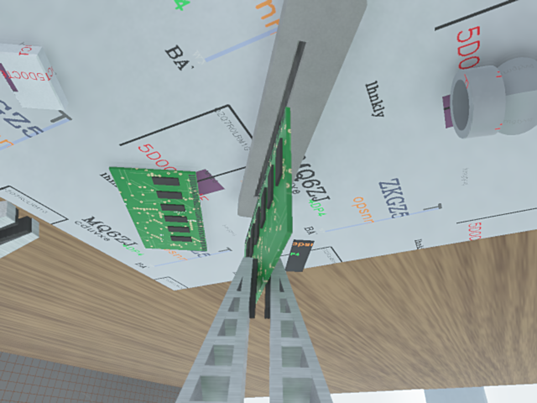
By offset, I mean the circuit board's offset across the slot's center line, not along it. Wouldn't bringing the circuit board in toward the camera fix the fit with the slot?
Yes
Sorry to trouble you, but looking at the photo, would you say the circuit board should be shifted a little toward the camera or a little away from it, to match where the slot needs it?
toward
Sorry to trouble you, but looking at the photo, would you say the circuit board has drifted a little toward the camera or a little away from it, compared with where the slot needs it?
away
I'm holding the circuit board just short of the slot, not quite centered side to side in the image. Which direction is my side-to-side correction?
Rightward.
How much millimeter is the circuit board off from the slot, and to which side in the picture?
4.9 mm to the left
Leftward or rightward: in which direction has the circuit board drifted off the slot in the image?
Leftward
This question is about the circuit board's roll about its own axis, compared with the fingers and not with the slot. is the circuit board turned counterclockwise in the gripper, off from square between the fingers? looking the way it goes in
no
